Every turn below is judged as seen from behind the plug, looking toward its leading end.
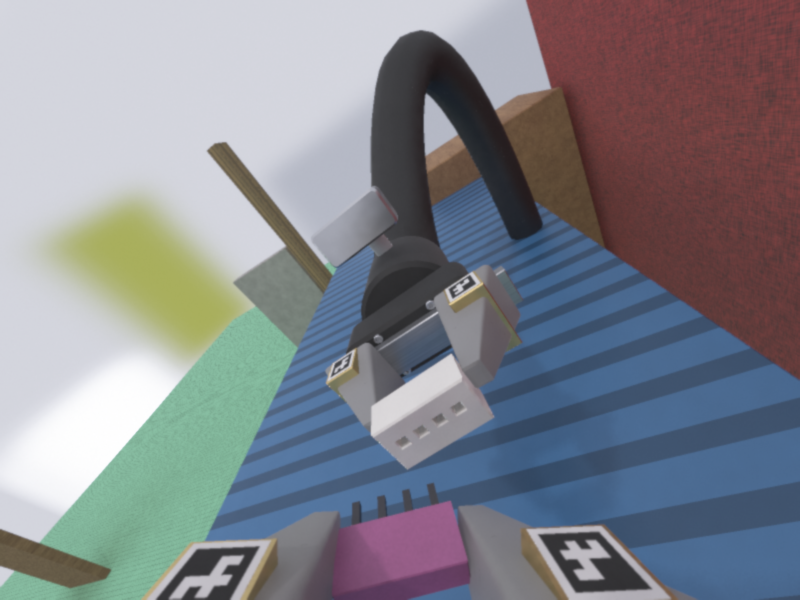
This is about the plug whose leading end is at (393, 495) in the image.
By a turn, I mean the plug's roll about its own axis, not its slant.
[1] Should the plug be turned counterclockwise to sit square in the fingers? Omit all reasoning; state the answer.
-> no
